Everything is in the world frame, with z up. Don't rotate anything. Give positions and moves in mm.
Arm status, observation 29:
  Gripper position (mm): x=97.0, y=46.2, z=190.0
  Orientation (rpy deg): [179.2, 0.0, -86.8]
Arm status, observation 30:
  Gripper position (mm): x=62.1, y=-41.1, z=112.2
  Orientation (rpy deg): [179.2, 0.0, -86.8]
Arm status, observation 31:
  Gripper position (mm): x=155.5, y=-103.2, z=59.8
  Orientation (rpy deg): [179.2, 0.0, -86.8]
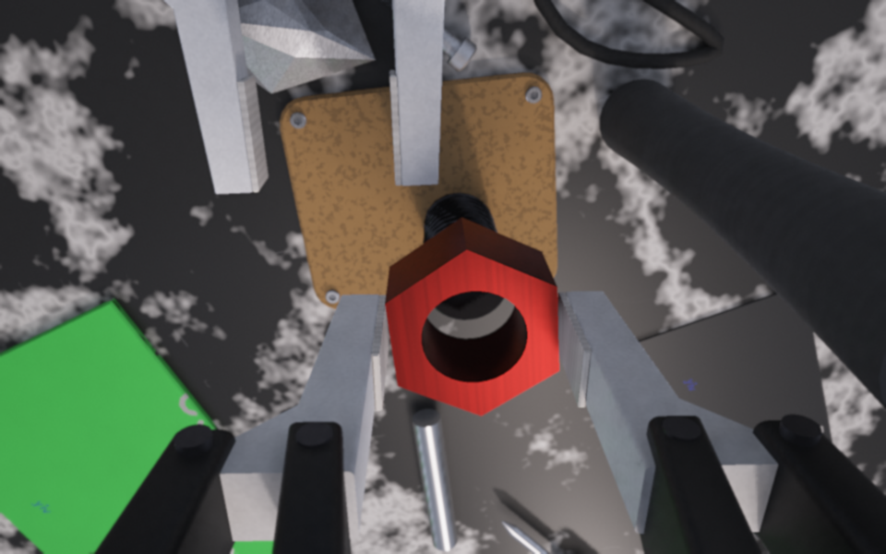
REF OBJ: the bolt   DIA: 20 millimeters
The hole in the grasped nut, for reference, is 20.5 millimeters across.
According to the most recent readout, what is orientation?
[179.2, 0.0, -86.8]
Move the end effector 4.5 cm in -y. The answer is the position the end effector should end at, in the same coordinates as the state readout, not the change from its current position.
x=155.5, y=-148.2, z=59.8
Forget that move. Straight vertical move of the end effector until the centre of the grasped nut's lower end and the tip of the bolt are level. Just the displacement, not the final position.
x=0.0, y=0.0, z=-6.8
